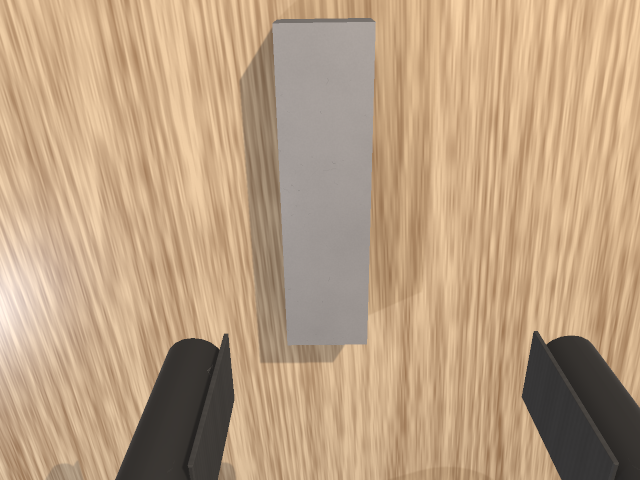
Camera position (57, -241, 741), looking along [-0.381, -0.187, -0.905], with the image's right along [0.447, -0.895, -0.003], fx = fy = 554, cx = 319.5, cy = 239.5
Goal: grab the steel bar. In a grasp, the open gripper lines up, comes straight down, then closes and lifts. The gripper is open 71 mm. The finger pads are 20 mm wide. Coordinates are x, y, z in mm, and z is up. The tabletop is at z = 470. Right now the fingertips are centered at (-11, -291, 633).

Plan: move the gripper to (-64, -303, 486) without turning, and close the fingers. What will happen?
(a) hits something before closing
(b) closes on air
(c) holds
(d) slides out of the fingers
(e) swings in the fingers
e

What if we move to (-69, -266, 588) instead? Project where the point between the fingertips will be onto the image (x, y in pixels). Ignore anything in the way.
(223, 377)

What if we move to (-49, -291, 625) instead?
(310, 444)

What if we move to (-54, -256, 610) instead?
(195, 378)
